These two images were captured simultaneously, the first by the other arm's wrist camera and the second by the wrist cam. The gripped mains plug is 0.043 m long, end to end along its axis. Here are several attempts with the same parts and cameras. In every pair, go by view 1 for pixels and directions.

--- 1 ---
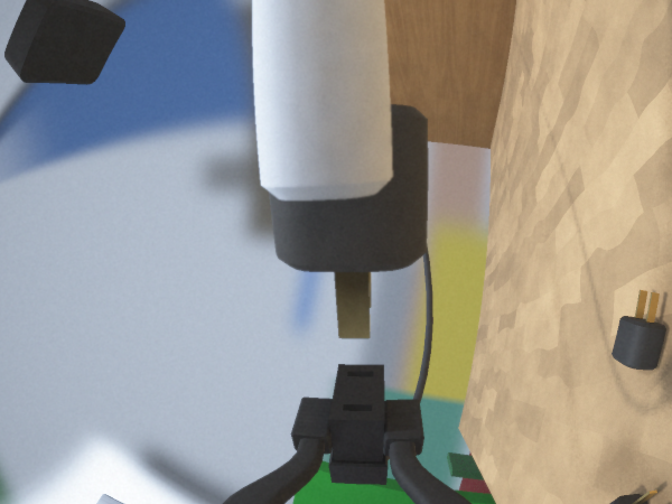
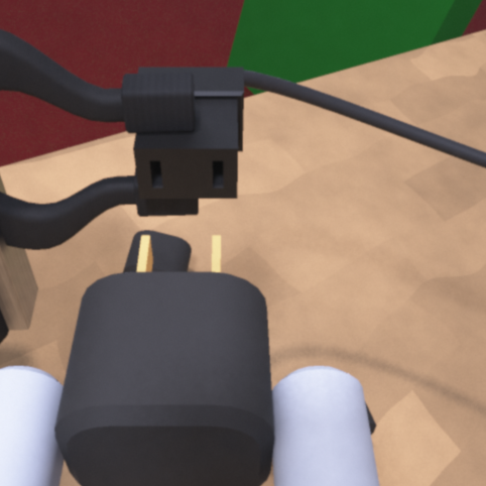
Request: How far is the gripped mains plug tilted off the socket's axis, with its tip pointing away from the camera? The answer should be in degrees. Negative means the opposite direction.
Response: 0

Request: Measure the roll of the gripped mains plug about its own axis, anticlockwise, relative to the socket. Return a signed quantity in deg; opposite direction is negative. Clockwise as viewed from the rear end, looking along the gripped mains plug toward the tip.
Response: 0

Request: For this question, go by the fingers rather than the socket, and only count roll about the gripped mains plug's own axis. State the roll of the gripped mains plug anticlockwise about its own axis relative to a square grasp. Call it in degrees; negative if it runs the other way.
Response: 0

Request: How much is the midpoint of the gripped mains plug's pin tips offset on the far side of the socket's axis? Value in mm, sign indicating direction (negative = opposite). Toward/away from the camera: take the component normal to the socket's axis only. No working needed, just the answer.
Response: 0.0
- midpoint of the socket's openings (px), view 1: [359, 389]
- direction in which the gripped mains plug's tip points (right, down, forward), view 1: [0.04, 0.93, 0.38]

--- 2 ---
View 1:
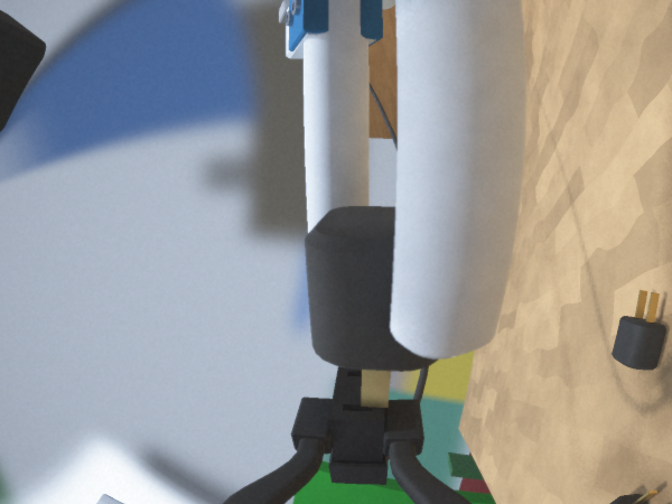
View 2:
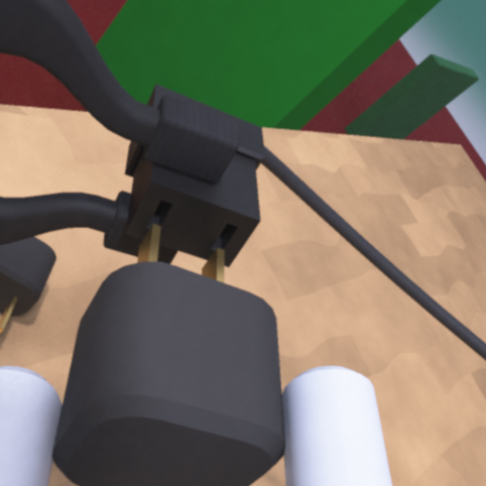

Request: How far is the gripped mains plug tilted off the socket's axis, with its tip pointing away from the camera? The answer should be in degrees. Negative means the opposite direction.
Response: 1

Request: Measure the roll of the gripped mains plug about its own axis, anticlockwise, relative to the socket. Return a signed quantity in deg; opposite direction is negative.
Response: -2

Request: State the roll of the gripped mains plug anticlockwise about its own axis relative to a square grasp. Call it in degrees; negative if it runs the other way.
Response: -28

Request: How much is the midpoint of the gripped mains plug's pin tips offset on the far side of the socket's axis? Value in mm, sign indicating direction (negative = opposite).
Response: -0.4
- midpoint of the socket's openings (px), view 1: [359, 389]
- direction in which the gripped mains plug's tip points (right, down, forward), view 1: [0.01, 0.92, 0.39]

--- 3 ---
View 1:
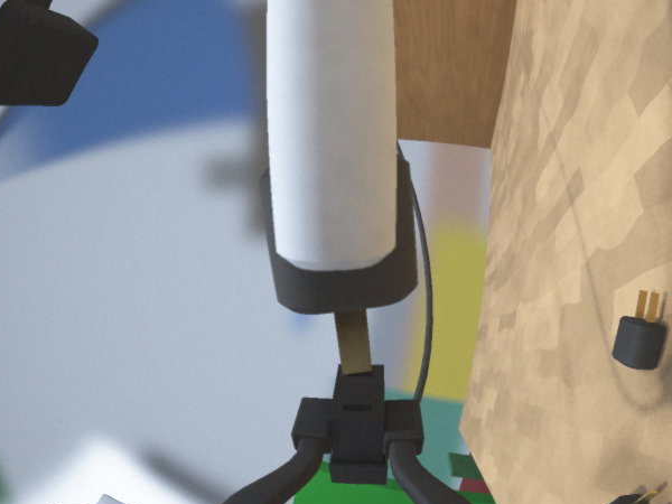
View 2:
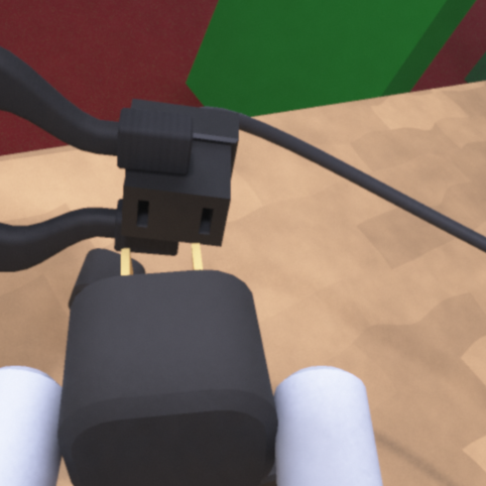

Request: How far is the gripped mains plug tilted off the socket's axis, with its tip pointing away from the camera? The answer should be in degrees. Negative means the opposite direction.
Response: -7

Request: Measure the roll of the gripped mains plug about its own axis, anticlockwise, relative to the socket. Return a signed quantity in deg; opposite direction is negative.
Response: 9

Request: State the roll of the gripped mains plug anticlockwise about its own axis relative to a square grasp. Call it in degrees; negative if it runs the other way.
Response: 0

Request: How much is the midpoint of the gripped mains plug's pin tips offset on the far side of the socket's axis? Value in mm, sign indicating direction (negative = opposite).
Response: -1.6
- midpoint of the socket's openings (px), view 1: [359, 389]
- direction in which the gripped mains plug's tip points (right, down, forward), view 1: [0.11, 0.96, 0.27]

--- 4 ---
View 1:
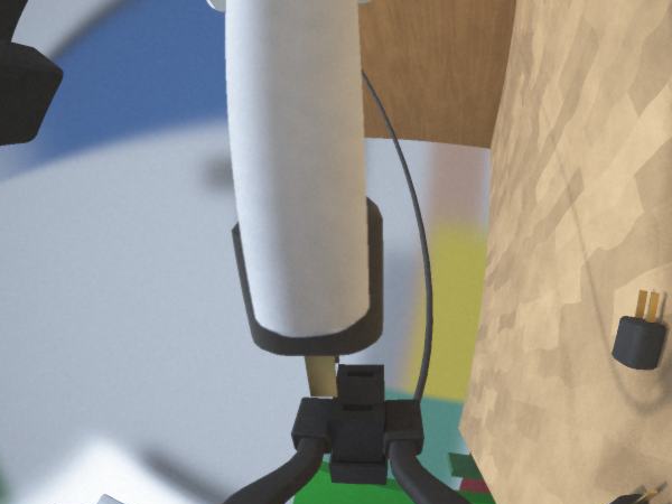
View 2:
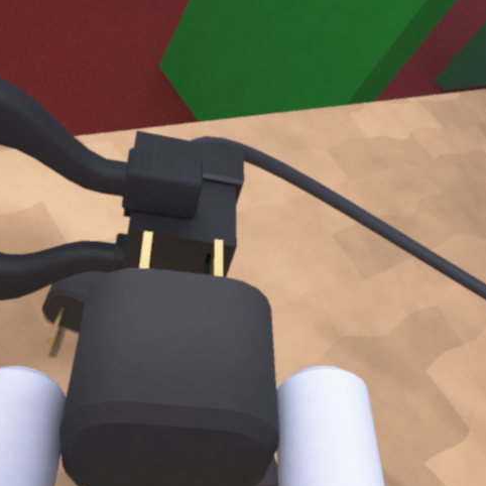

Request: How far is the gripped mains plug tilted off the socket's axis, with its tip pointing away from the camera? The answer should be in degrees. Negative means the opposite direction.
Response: 0

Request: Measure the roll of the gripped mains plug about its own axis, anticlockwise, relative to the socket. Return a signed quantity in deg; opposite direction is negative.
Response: 4

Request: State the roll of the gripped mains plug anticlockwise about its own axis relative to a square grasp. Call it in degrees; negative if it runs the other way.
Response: -9

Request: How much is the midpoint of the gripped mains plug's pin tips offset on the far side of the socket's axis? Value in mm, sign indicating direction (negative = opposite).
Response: 0.9
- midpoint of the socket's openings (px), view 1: [359, 389]
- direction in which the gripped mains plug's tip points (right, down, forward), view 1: [0.04, 0.93, 0.38]
